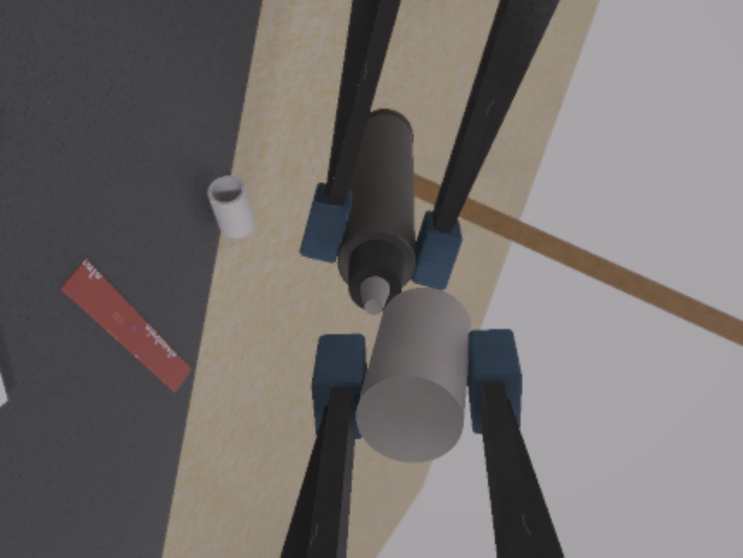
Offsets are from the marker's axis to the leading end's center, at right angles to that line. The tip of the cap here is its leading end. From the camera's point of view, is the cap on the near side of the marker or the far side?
The near side.
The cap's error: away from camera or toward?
Toward the camera.
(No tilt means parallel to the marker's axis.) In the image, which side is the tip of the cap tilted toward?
Right
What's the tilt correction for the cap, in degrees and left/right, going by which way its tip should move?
7° left
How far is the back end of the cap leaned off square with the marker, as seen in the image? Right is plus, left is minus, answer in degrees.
-7°
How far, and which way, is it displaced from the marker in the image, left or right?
11.1 mm right
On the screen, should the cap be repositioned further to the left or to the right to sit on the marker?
It should be repositioned further to the left.
